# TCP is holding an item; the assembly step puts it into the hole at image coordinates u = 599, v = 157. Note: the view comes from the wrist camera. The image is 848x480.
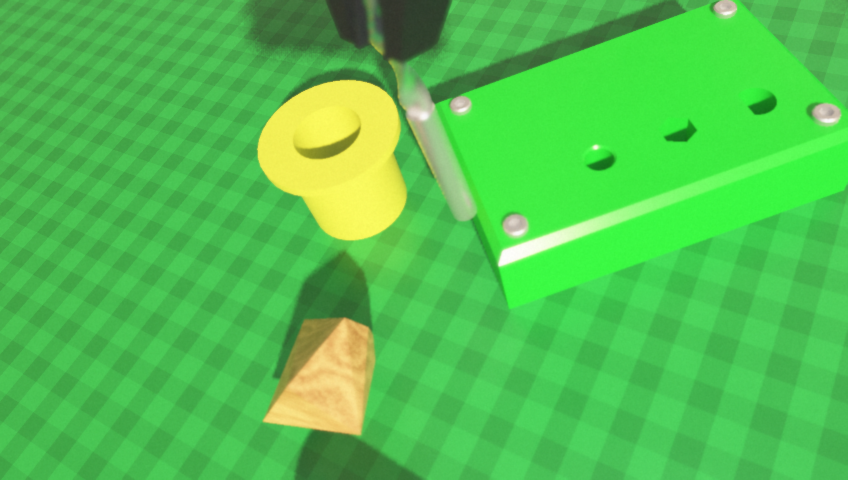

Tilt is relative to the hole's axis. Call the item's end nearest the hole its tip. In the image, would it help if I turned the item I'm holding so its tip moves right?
No
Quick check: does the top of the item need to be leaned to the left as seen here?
No.
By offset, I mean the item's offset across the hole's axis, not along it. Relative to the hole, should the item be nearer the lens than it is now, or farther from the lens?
Farther
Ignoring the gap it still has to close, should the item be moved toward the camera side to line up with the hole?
No
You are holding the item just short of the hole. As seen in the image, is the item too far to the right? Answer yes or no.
No
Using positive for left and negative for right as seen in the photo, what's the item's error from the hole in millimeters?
+26.2 mm
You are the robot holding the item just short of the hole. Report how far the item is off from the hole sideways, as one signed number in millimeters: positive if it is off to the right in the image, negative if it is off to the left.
-26.2 mm
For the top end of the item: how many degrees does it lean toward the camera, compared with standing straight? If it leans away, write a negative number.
-2°
